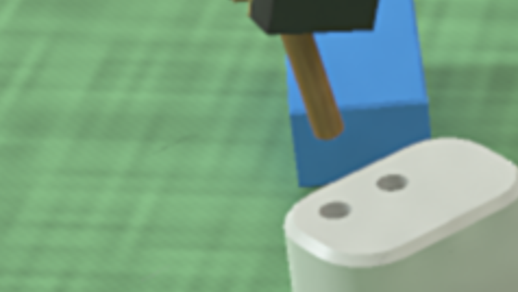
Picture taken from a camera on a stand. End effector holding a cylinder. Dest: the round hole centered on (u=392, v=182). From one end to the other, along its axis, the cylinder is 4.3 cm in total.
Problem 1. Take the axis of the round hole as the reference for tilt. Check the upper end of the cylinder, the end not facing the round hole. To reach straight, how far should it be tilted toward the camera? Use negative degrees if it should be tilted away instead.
-5°
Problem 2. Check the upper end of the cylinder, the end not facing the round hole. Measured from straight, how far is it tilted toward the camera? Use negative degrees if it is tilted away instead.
5°
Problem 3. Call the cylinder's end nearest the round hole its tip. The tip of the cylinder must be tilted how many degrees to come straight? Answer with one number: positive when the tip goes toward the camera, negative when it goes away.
+5°
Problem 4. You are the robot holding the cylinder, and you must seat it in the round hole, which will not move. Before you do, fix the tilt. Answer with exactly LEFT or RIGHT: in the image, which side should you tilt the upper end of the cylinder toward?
RIGHT
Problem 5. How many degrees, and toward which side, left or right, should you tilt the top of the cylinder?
10 degrees, right
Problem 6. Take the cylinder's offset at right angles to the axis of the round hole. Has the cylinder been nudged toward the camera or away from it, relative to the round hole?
Toward it
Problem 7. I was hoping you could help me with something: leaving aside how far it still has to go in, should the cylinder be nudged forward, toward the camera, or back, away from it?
back
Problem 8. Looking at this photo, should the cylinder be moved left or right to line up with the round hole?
It should be moved right.
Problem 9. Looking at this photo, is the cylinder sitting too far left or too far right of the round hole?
It's sitting too far left.
